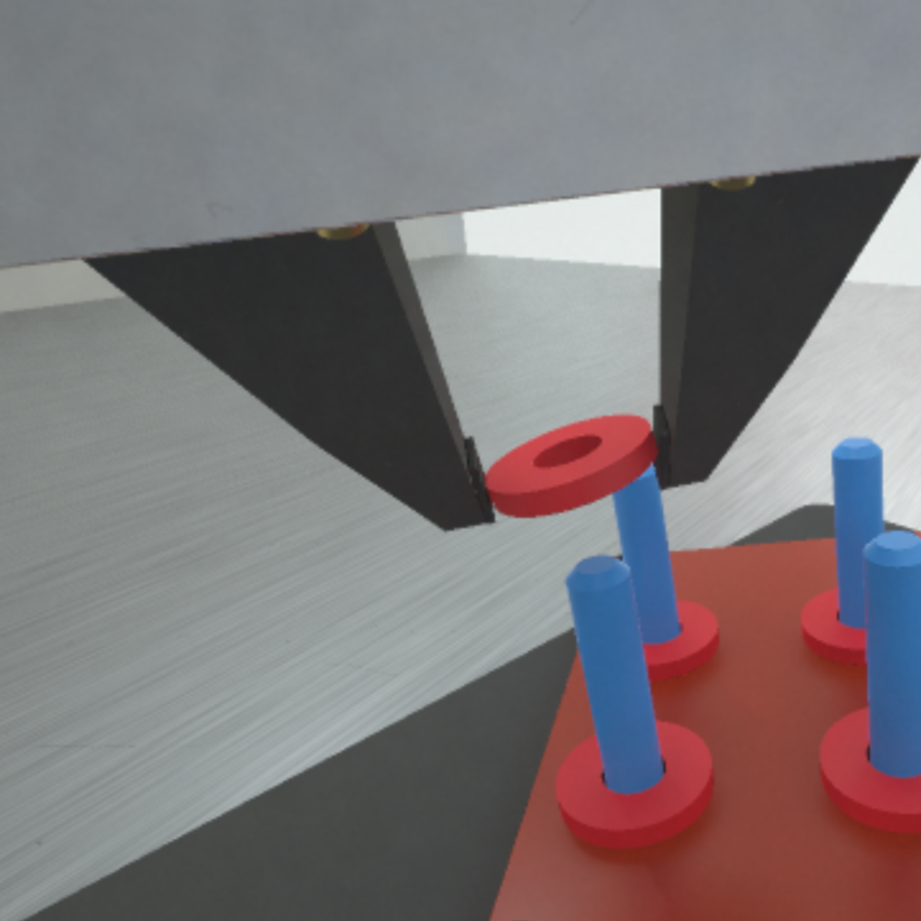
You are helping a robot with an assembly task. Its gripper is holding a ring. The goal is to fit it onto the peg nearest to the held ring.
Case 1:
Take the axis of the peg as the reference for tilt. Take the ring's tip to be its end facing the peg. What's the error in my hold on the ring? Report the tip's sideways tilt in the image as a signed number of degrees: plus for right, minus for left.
10°
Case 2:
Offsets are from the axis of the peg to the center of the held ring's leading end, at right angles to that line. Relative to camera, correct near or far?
Near
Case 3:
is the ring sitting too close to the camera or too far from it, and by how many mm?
too far from the camera, 10.0 mm
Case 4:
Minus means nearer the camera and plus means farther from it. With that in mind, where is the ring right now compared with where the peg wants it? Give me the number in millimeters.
+10.0 mm
